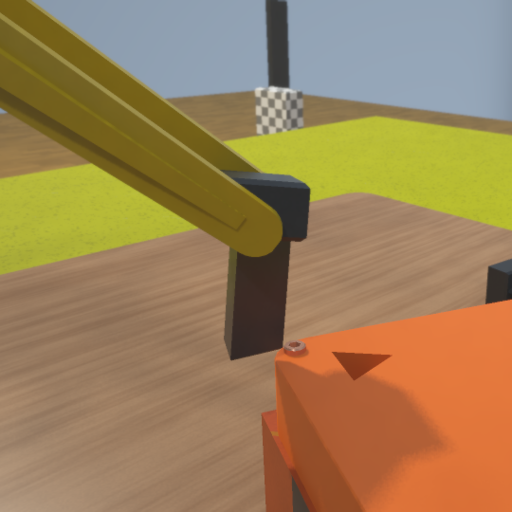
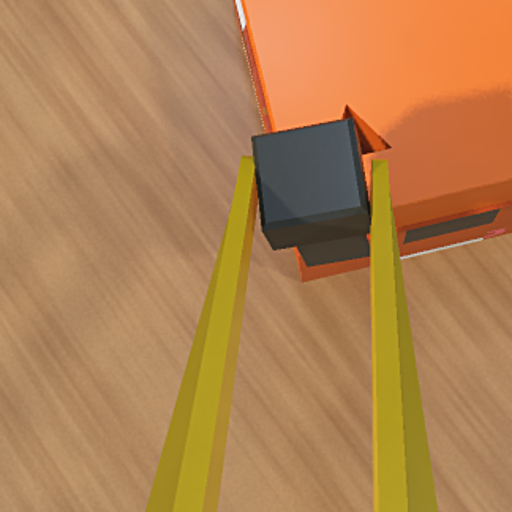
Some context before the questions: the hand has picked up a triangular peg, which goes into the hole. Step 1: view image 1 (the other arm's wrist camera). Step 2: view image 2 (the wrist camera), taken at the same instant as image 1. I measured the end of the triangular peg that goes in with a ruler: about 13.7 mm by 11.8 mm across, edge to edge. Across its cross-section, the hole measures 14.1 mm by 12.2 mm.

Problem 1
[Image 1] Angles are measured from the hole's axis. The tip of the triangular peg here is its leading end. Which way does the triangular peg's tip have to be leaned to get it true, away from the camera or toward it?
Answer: Away

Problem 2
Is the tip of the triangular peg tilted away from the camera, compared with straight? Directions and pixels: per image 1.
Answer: No

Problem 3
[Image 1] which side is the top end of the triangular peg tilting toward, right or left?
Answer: right

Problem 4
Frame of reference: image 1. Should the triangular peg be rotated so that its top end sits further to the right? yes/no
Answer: no

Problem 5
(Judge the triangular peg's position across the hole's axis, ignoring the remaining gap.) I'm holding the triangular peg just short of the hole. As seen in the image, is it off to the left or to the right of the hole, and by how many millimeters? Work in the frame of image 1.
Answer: To the left, 24.3 mm

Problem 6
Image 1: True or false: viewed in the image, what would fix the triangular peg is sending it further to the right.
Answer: True

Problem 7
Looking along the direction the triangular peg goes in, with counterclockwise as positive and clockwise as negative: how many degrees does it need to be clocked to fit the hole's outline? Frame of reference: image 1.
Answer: 6°

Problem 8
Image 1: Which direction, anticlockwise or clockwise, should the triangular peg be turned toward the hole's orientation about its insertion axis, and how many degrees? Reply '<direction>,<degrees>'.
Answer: anticlockwise,6
